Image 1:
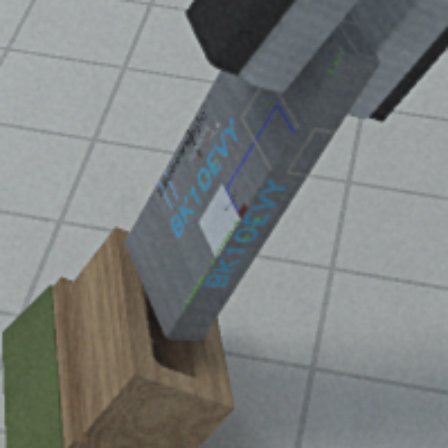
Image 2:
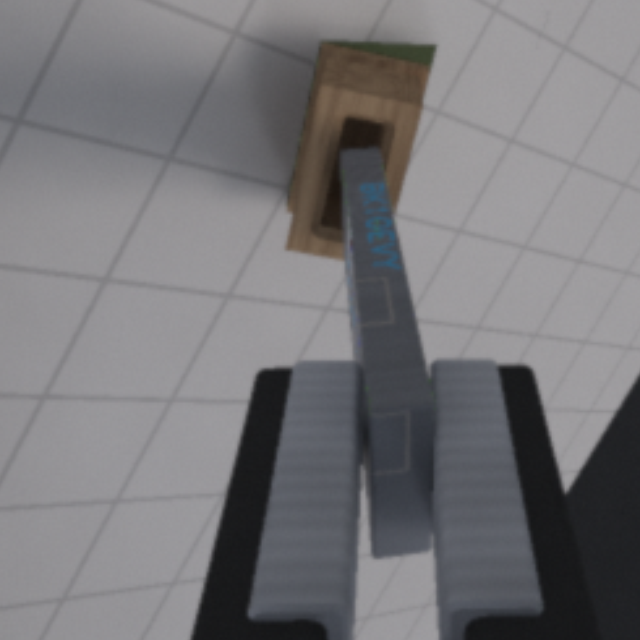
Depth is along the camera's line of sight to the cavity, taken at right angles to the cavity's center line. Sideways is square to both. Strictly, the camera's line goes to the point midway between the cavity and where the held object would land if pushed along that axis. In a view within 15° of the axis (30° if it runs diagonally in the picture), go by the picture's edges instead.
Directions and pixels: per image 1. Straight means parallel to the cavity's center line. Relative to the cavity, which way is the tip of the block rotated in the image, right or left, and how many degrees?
Right, 6.9 degrees
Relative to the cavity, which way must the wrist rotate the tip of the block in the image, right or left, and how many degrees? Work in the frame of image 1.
Left, 6.9 degrees
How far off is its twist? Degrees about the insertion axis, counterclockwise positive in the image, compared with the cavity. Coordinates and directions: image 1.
+13.1
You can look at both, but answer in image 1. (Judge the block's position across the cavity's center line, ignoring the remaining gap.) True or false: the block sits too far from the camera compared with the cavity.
True
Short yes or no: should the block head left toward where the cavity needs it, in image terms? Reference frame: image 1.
No
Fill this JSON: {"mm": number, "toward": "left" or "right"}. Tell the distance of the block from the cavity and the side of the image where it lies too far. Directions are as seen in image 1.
{"mm": 5, "toward": "left"}
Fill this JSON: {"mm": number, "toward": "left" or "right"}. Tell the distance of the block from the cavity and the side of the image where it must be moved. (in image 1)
{"mm": 5, "toward": "right"}
